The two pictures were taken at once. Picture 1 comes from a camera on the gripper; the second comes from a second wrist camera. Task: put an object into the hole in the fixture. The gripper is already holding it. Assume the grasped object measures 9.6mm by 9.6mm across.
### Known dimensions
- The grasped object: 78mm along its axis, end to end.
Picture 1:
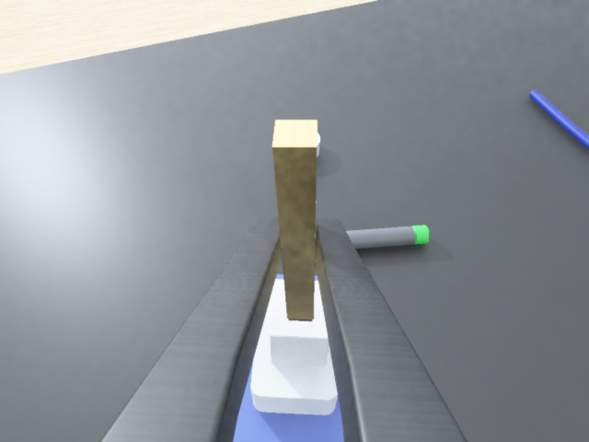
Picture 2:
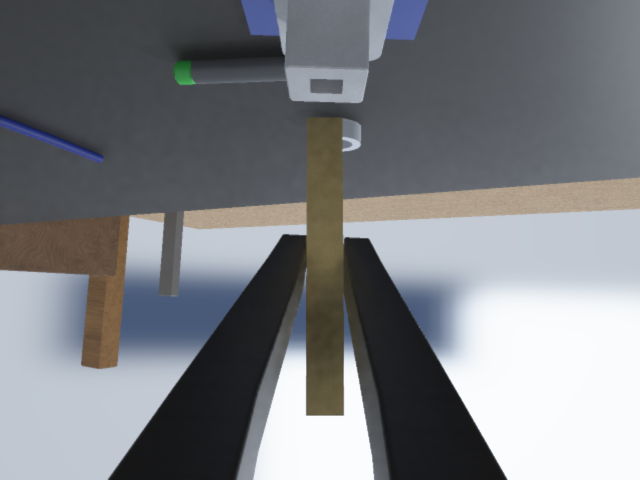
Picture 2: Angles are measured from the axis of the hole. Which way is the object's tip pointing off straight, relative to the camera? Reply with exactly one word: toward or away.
away
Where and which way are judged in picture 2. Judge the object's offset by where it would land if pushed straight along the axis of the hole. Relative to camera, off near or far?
Near
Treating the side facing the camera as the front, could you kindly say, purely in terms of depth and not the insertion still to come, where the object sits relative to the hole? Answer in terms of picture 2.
In front of it
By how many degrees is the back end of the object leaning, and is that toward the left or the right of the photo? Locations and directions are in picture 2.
2°, toward the right.
